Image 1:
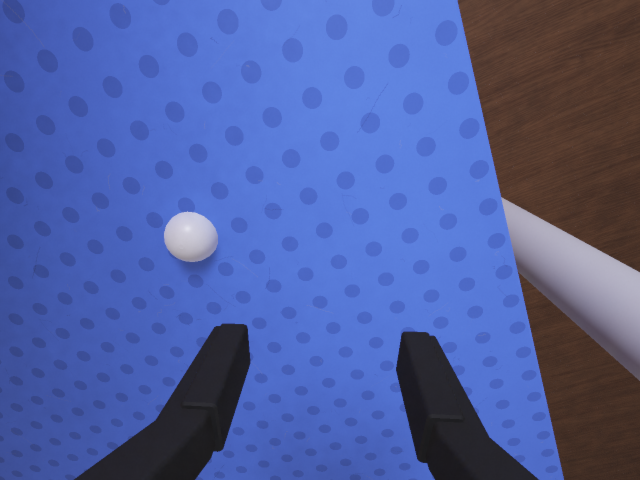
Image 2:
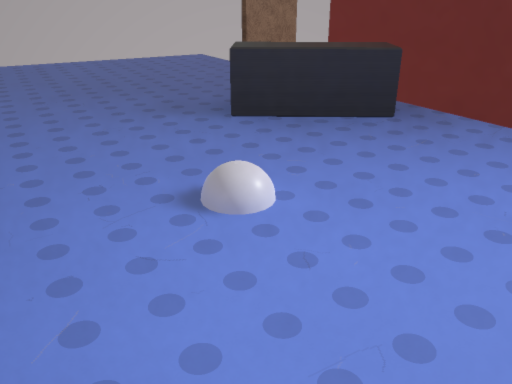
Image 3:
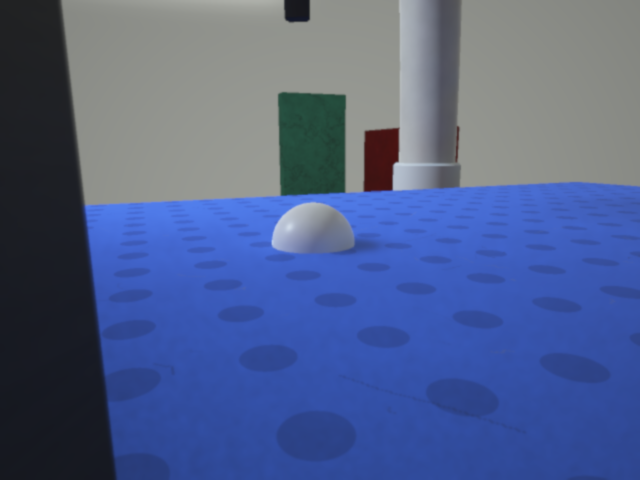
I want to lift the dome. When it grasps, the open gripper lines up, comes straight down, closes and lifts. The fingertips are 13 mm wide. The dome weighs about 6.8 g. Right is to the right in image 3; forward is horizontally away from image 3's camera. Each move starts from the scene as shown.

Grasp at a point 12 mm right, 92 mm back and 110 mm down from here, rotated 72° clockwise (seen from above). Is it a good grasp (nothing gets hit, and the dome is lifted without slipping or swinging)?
No.

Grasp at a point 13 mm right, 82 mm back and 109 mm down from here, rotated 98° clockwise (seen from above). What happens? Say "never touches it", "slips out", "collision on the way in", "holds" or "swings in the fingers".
slips out

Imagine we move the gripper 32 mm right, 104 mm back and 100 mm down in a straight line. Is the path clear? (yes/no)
yes

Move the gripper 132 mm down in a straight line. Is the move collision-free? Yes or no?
No

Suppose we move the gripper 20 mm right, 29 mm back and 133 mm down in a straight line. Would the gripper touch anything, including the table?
Yes.
